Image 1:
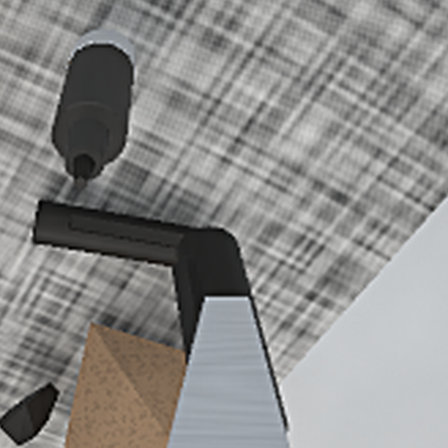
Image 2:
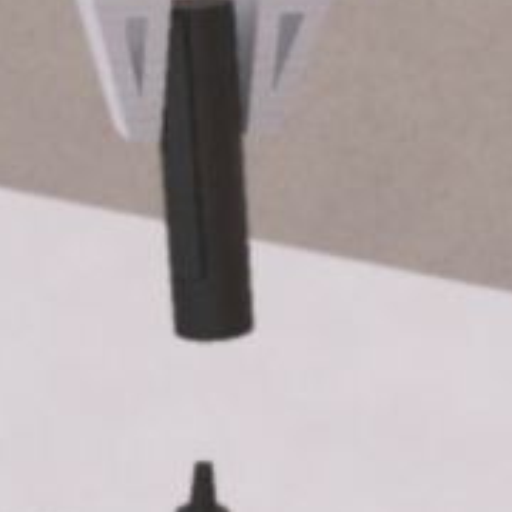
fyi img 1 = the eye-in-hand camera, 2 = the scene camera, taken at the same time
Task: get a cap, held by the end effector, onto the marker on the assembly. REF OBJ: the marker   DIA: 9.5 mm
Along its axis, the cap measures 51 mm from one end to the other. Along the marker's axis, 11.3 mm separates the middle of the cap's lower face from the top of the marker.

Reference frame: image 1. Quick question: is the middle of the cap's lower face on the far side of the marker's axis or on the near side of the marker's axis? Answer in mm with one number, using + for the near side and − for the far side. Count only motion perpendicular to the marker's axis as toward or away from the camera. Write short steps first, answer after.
Image 1: leading end at (207, 253), marker at (80, 183)
Image 2: leading end at (214, 331), marker at (203, 463)
Let g be the gap along the axis, d the offset away from image 1's camera, and s the offset to the right in image 1
s ≈ 26.4 mm
In image 1 it looks 9.3 mm out along the axis: 0.53 g + 0.84 d - 0.12 s = 9.3
In image 2 it looks 21.0 mm out along the axis: 0.92 g + 0.09 d + 0.37 s = 21.0
Solving: g = 11.5 mm, d = 7.6 mm
So: -7.6

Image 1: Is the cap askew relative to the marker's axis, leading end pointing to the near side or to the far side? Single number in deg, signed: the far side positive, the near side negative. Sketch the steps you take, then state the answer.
Leading end at (207, 253)
10 mm back along its center line: (213, 281)
If it were straight, that would be at (208, 284)
The difference has a component of 2.8 px to the near side
At about 4.16 px/mm, that's 2.8 / 4.16 = 0.7 mm
Its back end leans asin(0.7 / 10) = 4° that way, so its leading end points to the far side
So: 4

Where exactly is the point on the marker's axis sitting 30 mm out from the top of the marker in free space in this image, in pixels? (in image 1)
(65, 273)

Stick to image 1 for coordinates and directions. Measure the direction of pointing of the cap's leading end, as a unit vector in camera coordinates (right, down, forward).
[-0.15, -0.66, 0.73]

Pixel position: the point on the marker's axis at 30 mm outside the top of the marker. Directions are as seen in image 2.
(207, 272)

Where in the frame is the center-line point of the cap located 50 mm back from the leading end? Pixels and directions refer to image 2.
(192, 7)

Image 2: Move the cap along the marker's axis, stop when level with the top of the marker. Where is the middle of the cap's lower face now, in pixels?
(212, 398)

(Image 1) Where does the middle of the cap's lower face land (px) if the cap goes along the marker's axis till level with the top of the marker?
(206, 221)

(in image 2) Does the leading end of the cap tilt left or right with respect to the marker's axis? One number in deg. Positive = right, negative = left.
5

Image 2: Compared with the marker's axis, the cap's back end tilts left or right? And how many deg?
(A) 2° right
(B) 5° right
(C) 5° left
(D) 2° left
C
